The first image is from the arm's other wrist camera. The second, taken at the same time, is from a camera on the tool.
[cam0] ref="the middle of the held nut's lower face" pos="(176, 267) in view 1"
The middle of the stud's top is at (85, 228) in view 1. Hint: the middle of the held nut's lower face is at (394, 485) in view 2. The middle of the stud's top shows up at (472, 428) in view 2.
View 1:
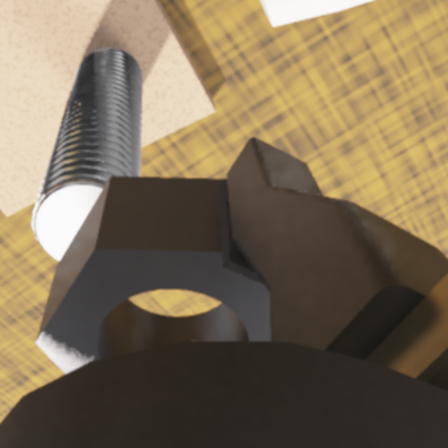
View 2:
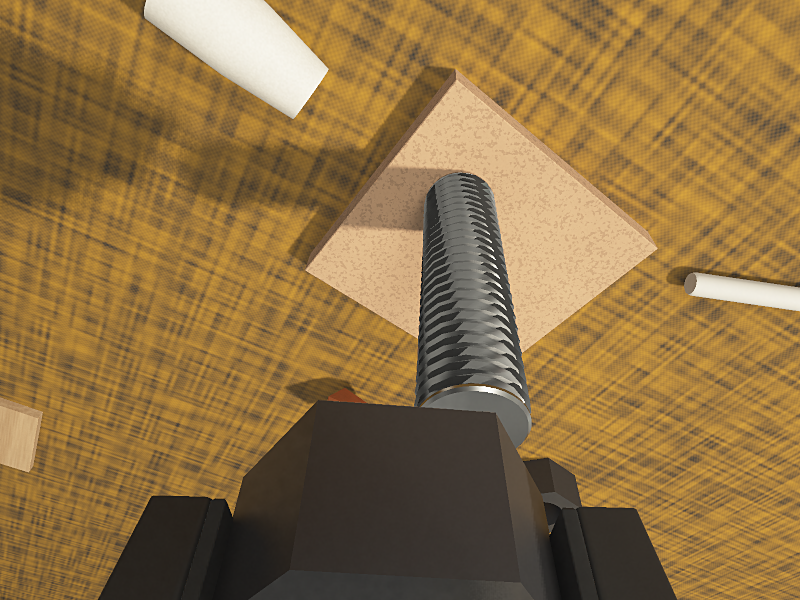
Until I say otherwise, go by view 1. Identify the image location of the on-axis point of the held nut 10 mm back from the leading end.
(174, 304)
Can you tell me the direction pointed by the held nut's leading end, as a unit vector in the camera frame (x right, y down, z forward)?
[0.01, -0.64, 0.77]
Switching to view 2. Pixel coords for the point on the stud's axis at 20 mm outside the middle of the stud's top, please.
(478, 524)
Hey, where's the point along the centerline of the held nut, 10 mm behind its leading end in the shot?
(392, 553)
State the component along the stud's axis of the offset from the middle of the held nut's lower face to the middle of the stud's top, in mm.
23
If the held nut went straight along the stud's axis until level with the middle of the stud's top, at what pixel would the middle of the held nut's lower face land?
(403, 373)
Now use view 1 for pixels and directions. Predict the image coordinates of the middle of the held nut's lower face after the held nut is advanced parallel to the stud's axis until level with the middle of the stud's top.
(172, 202)
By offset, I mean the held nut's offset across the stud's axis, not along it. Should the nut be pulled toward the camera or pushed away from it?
pushed
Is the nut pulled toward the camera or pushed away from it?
pulled
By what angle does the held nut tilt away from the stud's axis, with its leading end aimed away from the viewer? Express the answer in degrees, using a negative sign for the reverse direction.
-1
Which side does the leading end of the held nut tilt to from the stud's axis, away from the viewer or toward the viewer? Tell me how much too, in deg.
1° toward
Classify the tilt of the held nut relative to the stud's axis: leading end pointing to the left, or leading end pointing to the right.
right
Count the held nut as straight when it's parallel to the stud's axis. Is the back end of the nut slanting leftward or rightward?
It slants leftward.
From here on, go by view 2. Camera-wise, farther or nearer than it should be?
Nearer
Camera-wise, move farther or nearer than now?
Farther
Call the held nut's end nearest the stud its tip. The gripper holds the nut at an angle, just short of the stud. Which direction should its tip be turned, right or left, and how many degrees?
Right, 2 degrees
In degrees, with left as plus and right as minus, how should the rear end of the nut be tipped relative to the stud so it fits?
+2°
